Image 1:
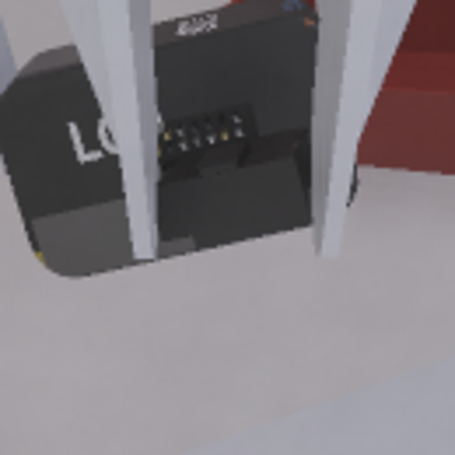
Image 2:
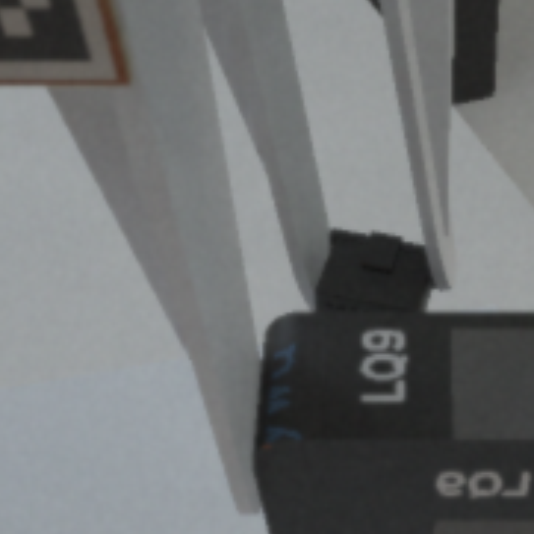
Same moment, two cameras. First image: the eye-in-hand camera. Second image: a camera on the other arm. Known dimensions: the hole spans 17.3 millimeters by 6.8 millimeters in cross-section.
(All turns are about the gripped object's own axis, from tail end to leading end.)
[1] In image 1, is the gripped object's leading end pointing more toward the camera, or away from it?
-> away

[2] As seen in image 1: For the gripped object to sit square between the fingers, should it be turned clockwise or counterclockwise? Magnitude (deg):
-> clockwise, 16°

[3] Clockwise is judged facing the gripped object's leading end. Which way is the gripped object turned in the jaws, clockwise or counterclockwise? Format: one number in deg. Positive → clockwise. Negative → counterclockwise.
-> 16

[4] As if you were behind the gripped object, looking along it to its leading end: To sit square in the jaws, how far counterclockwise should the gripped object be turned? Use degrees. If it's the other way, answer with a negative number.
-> -16

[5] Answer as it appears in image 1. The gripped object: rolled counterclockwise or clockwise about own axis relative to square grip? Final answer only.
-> counterclockwise
